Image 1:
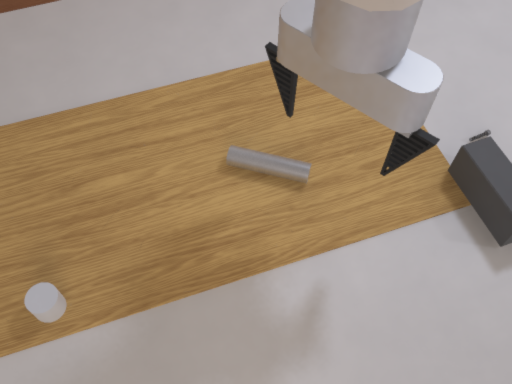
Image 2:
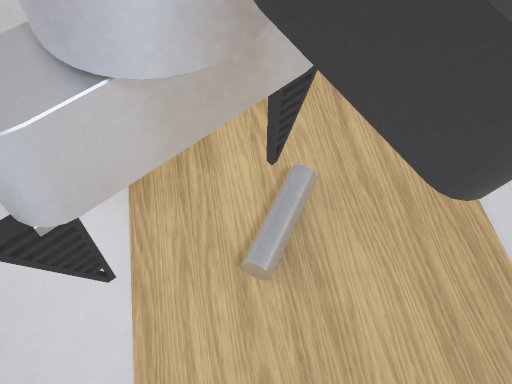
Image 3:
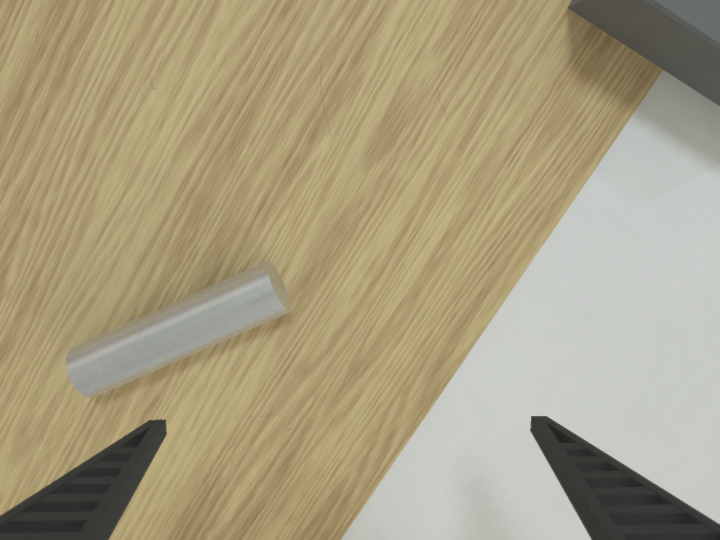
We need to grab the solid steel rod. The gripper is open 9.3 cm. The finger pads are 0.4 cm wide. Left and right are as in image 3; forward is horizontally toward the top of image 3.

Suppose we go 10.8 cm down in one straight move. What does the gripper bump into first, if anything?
The solid steel rod
